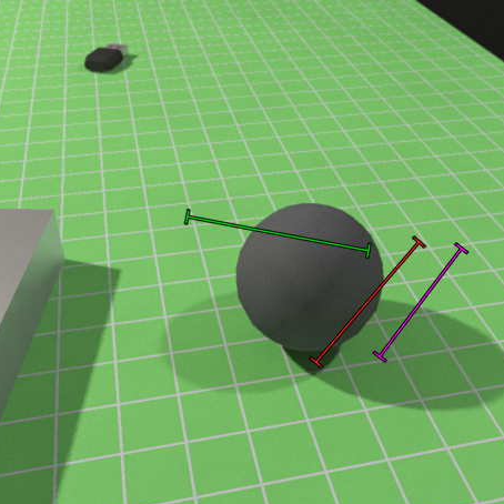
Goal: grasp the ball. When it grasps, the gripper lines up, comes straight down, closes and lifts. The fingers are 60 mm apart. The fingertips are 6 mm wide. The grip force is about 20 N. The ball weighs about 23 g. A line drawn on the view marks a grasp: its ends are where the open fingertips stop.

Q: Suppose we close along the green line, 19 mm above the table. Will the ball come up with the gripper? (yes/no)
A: no
